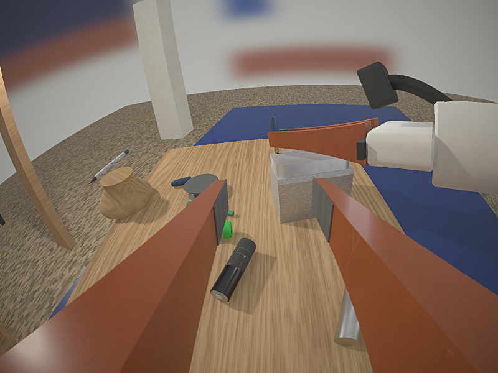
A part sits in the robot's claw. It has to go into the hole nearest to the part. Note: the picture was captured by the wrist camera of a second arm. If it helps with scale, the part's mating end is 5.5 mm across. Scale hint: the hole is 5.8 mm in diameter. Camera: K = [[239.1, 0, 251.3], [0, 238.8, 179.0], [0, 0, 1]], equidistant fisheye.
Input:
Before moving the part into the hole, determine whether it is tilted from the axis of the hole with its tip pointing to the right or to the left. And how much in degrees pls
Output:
1 degree left
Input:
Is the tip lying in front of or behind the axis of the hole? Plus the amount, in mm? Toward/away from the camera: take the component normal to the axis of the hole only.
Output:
Hard to tell from this view: somewhere between 9.0 mm in front and 13.0 mm behind. A closer look or another angle would help.
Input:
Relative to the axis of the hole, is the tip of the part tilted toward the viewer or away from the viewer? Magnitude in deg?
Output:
Hard to tell from this view: probably between 4 degrees toward and 25 degrees away. I'd look again from closer, or from another side.
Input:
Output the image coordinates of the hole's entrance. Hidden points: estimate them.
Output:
(276, 153)
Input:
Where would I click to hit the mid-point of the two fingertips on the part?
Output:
(273, 138)
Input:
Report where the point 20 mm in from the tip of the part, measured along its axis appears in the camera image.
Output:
(275, 136)
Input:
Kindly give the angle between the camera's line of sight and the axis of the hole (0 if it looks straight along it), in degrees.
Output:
77
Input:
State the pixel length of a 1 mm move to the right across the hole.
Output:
0.8
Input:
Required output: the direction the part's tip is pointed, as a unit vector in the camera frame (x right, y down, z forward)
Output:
[0.12, 0.93, 0.35]
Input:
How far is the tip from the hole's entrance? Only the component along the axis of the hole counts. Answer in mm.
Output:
1.1 mm
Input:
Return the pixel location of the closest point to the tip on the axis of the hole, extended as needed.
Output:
(276, 152)
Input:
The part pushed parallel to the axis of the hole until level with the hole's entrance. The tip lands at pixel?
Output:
(276, 153)
